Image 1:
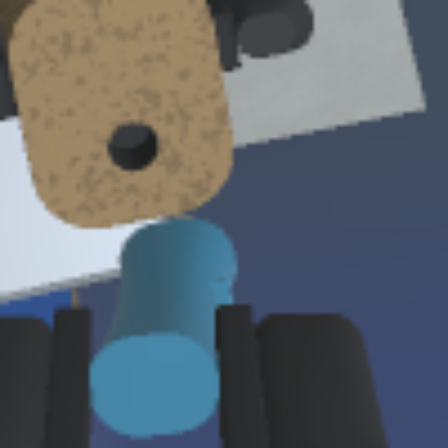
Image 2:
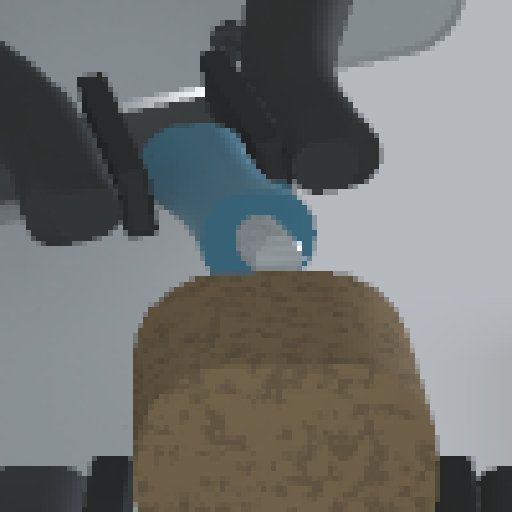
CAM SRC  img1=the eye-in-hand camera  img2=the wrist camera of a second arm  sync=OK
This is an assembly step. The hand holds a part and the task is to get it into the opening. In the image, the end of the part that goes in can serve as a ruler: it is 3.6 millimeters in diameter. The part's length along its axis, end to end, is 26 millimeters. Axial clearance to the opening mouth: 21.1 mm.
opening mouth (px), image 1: (133, 146)
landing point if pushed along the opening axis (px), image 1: (150, 146)
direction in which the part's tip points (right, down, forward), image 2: [0.25, 0.22, -0.94]
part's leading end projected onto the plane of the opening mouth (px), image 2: (298, 369)
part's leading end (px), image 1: (183, 236)
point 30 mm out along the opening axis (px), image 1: (179, 281)

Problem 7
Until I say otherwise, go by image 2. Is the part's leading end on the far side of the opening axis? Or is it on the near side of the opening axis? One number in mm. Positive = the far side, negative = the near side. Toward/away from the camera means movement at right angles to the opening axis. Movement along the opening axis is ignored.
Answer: -0.1
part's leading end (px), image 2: (279, 260)
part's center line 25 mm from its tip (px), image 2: (197, 171)
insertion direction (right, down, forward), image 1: [-0.10, -0.22, 0.97]

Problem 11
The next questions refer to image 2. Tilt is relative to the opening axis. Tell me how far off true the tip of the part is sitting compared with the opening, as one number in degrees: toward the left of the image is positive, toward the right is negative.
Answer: -12°

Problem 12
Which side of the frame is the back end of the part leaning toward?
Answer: Left
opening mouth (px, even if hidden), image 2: (275, 373)
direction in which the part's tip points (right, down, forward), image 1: [0.10, -0.22, 0.97]
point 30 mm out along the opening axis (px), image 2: (252, 225)
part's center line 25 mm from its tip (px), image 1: (155, 375)
